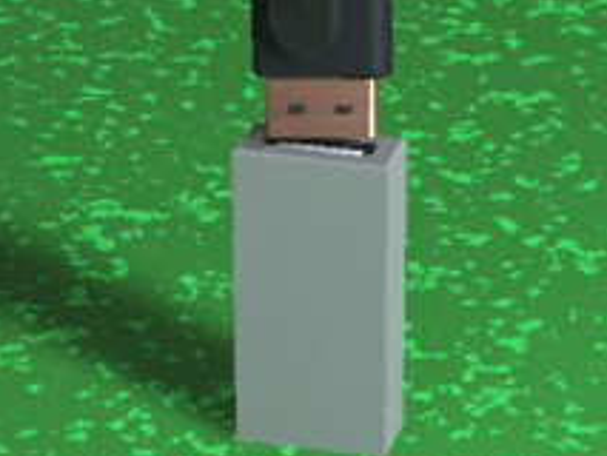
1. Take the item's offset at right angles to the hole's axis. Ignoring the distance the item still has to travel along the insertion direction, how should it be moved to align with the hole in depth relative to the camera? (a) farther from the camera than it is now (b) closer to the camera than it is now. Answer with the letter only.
a

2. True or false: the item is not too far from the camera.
True

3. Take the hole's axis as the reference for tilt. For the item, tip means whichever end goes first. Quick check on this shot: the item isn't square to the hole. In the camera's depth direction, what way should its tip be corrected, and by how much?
Away from the camera, 19°

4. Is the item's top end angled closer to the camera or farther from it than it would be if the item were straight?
It's angled farther from the camera.

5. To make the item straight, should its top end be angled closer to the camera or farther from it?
It should be angled closer to the camera.
